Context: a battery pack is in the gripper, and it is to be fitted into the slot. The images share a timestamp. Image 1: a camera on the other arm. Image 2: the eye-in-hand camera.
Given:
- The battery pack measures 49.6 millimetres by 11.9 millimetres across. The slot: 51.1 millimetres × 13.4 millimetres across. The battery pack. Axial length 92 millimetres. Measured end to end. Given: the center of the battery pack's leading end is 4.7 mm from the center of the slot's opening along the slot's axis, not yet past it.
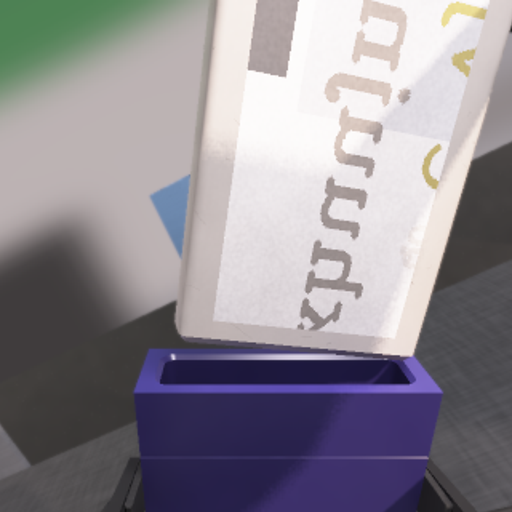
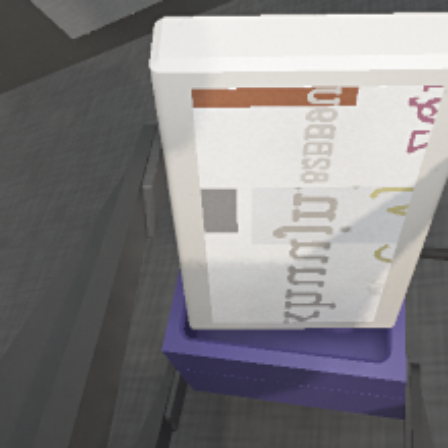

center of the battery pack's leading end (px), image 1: (293, 344)
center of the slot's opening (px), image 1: (283, 368)
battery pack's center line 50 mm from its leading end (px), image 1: (350, 67)
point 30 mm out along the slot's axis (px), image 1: (291, 219)
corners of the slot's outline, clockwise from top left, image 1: (165, 355), (395, 355), (414, 382), (157, 382)
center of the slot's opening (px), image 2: (283, 319)
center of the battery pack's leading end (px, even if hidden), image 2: (290, 306)
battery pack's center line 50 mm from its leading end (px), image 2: (301, 192)
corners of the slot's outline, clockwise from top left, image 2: (191, 283), (387, 302), (387, 360), (180, 335)
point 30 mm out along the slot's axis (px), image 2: (266, 270)
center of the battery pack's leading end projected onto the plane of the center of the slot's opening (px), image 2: (292, 313)
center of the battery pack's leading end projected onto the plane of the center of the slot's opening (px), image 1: (292, 365)
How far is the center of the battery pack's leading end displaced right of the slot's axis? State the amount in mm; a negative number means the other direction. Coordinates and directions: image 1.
+2
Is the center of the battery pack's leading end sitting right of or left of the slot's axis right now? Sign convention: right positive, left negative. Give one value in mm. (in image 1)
+2
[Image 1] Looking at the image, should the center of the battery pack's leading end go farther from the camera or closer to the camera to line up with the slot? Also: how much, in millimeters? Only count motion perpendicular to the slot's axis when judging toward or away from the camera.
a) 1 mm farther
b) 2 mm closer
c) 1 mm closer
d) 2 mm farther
b
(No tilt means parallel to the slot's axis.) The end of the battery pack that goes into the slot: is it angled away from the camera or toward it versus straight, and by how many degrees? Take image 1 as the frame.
Toward the camera, 7°
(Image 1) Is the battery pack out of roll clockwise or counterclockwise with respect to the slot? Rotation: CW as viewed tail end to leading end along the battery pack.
counterclockwise
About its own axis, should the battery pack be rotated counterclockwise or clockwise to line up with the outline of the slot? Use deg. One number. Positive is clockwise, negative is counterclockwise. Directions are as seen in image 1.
+10
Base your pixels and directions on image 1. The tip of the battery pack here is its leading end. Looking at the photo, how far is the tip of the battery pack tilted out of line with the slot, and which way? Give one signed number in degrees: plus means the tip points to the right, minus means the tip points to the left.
-8°
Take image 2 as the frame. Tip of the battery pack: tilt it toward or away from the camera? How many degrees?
Away, 2°
